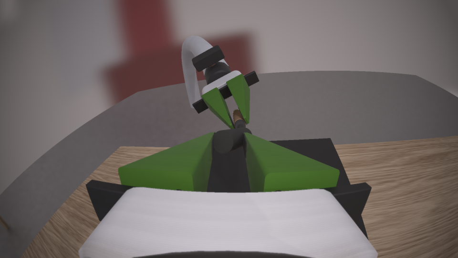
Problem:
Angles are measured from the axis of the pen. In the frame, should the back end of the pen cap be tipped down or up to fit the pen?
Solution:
down
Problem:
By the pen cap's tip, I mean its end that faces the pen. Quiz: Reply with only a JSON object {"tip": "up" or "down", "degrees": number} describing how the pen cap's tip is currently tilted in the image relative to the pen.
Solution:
{"tip": "down", "degrees": 10}
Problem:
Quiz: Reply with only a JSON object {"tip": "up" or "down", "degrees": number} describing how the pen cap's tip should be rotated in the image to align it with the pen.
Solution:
{"tip": "up", "degrees": 10}
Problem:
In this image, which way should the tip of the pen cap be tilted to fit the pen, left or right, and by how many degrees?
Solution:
Left, 23 degrees
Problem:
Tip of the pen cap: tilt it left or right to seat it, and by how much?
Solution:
Left by 23°
